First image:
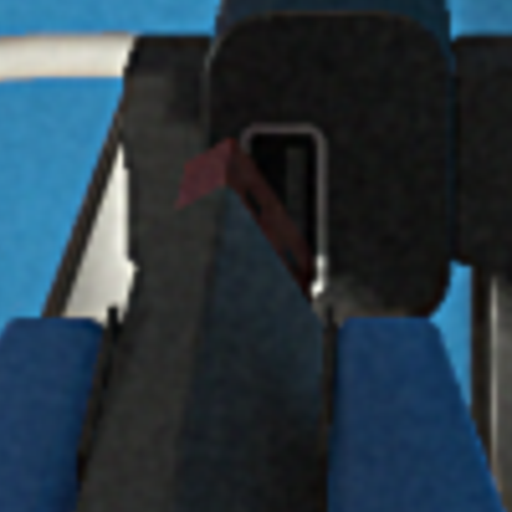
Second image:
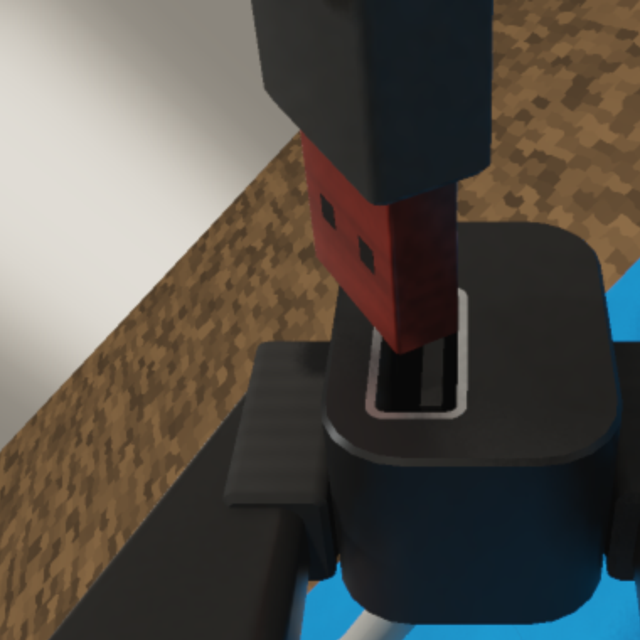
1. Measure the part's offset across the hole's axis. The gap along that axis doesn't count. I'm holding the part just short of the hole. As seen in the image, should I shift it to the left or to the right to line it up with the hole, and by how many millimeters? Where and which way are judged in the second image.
To the right, 2.1 mm
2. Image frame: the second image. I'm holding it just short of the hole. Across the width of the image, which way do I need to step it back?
To the right.
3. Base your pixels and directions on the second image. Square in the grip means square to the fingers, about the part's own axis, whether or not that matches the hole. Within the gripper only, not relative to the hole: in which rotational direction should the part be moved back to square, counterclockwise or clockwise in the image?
Clockwise
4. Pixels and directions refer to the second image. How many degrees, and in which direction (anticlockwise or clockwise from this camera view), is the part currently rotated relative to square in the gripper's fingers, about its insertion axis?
31.2°, anticlockwise
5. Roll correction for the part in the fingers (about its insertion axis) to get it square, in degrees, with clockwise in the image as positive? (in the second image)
31.2°
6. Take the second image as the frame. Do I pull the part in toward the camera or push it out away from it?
Pull it in toward the camera, 1.6 mm.
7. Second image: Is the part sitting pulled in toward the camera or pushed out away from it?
Pushed out away from the camera, 1.6 mm.
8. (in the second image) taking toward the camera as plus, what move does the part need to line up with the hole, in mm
+1.6 mm
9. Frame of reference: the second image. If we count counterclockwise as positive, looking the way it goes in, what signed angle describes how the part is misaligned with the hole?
31.2°
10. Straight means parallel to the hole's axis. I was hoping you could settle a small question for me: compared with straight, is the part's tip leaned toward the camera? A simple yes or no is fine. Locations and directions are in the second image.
No
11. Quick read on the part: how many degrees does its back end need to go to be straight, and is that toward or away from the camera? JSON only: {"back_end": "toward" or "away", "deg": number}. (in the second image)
{"back_end": "away", "deg": 2.7}
